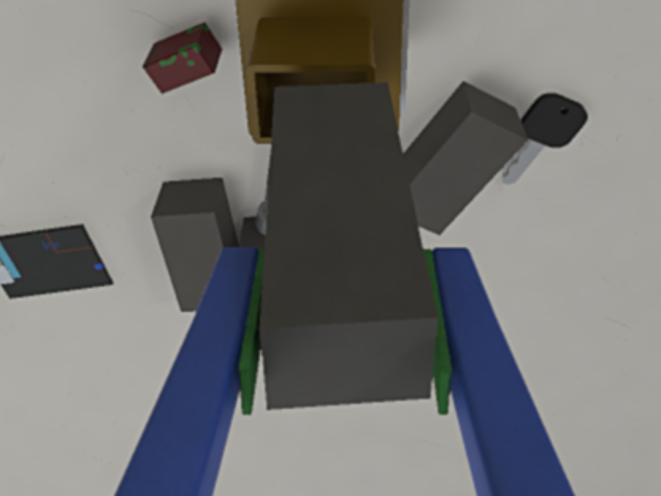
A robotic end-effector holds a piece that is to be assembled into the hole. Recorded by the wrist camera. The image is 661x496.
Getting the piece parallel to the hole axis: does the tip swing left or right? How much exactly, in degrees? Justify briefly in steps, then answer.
Tip at [332, 118]
50 mm back along its center line: [343, 277]
If it were straight, that would be at [326, 280]
The difference has a component of 16.1 px right
At about 4.97 px/mm, that's 16.1 / 4.97 = 3.2 mm
Its tail end leans asin(3.2 / 50) = 4° that way, so its tip points left
So: 4 degrees right
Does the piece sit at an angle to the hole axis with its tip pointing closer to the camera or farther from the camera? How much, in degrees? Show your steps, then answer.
If it were straight, the piece would be seen about 40° from end-on
It's seen about 39° from end-on
Its tail end leans 40 - 39 = 1° closer to the camera, so its tip points farther from the camera
So: 1 degree farther
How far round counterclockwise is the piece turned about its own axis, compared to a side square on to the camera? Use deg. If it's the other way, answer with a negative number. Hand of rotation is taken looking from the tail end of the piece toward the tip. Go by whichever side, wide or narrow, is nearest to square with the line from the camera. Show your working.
Across its tip, its midline runs from [276, 120] to [386, 116]
Square to the camera, that would run from [277, 122] to [386, 114]
So it's rolled about 3° clockwise
So: -3
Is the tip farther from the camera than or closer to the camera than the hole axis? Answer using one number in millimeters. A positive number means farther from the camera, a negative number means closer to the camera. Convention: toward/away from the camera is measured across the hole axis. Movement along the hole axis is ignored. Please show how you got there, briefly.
Tip at [332, 118], hole at [311, 105]
Gap along the axis ≈ 8.6 mm
Pushed straight in, it lands at [332, 98]
Its miss has a component of 8.1 px closer to the camera
Scale that way ≈ 2.81 px/mm
Offset = 8.1 / 2.81 = 2.9 mm
So: -2.9
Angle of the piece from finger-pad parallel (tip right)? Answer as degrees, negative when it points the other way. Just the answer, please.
-4
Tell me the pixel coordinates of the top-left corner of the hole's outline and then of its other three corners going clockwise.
[253, 72], [366, 71], [366, 137], [259, 138]
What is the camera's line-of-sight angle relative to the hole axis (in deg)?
39
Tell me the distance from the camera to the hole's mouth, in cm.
18.5 cm
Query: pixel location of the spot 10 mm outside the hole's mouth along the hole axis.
[309, 129]
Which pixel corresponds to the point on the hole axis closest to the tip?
[310, 125]
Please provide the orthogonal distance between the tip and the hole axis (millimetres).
6.6
